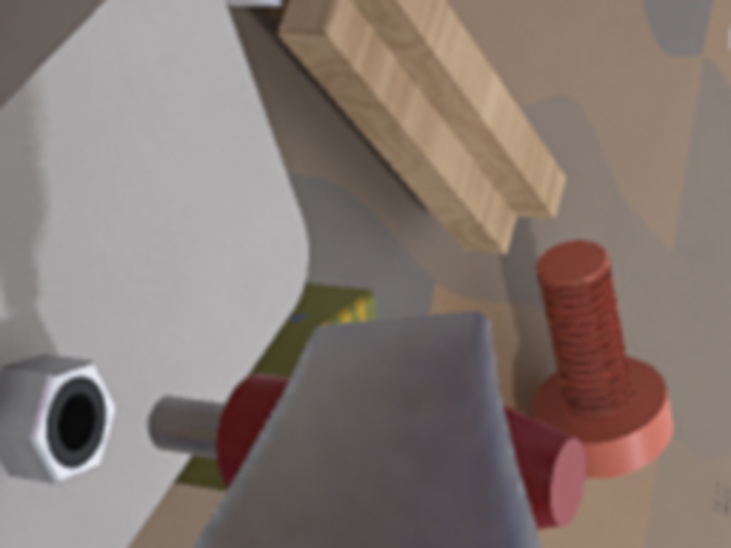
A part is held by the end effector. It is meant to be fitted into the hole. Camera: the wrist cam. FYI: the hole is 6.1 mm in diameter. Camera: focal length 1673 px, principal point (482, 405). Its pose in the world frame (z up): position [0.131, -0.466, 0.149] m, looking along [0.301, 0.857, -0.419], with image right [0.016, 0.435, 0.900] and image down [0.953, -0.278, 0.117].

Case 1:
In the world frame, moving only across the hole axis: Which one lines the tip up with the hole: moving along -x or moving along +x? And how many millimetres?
+x, 0.3 mm
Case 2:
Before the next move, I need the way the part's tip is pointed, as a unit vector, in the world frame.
[0.00, 0.00, -1.00]
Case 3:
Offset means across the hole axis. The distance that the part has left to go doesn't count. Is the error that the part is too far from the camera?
Yes
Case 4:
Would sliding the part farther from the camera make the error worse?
Yes
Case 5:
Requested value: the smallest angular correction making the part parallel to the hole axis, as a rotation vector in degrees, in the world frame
[0, 0, 0]
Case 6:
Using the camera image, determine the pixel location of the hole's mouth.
(76, 422)
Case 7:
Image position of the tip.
(158, 421)
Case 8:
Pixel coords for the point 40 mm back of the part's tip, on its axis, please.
(524, 475)
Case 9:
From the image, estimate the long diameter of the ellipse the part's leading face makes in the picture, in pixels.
38 px
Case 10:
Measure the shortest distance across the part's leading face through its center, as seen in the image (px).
23 px
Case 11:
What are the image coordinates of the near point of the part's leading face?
(147, 420)
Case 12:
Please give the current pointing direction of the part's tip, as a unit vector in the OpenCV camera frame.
[-0.90, -0.12, 0.42]
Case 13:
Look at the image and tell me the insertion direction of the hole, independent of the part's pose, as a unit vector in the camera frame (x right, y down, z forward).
[-0.90, -0.12, 0.42]
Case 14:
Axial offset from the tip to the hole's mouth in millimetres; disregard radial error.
8.1 mm
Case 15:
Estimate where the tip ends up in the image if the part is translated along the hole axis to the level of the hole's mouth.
(93, 412)
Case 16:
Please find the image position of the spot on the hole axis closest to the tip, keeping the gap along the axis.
(142, 432)
